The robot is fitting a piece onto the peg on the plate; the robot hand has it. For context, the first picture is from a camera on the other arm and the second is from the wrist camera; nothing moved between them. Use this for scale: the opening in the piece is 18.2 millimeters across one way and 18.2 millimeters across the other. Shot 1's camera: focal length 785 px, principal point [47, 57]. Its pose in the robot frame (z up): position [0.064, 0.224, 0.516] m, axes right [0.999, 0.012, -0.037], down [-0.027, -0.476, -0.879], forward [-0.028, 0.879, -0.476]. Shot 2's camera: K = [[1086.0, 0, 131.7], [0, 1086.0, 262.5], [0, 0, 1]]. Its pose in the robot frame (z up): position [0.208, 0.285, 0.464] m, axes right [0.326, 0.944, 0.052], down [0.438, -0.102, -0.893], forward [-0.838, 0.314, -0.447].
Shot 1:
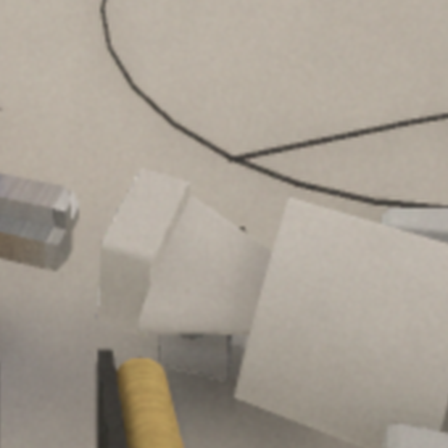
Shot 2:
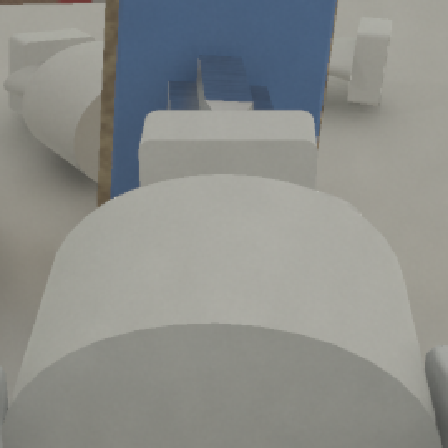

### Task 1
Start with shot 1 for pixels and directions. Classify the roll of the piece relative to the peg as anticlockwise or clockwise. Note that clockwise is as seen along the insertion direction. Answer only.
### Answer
Anticlockwise
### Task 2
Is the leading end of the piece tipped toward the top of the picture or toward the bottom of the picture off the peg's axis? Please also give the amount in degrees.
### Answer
Up, 6.0°
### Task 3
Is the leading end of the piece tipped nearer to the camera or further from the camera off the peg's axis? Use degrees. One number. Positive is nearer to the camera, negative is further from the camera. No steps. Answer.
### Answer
-0.3
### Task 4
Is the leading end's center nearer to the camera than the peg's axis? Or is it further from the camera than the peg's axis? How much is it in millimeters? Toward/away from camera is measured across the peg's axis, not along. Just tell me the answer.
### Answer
Nearer, 0.1 mm
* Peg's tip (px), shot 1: [69, 231]
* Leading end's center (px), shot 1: [119, 242]
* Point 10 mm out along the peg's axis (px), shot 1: [114, 241]
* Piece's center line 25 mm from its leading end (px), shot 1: [237, 283]
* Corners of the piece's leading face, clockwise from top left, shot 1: [141, 164], [135, 242], [95, 323], [99, 243]
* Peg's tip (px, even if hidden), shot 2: [224, 158]
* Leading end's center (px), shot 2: [228, 185]
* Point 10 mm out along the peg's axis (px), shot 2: [228, 182]
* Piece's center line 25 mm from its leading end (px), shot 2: [224, 272]
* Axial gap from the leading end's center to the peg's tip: 11.2 mm
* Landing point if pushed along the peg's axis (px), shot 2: [224, 158]
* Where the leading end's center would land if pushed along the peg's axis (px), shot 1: [68, 231]
